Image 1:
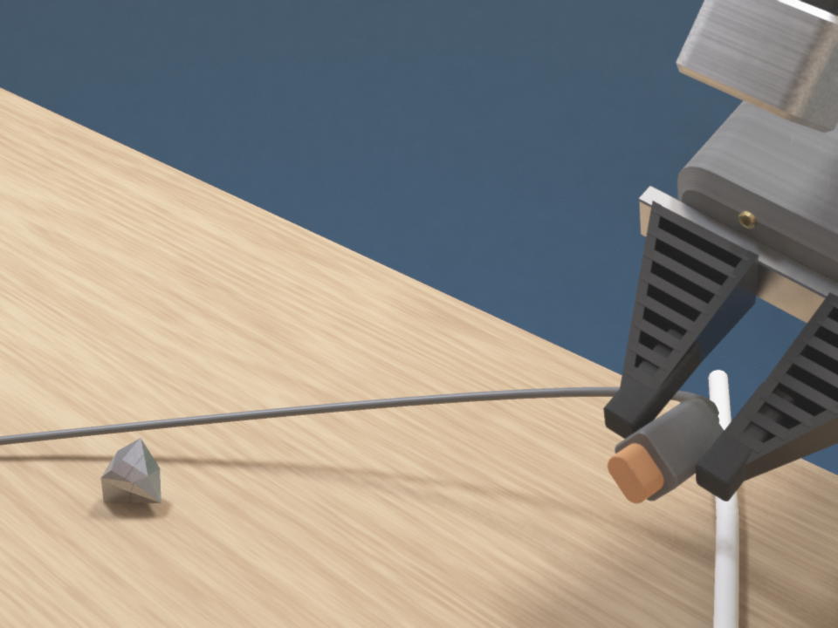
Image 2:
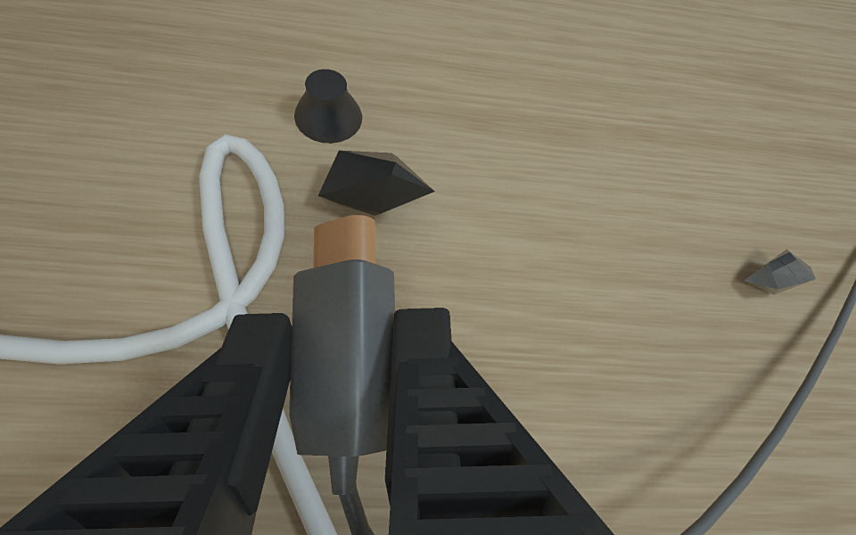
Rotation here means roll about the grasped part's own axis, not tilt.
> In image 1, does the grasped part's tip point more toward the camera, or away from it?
toward

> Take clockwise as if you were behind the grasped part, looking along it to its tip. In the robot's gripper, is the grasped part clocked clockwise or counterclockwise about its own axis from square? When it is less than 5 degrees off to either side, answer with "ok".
counterclockwise
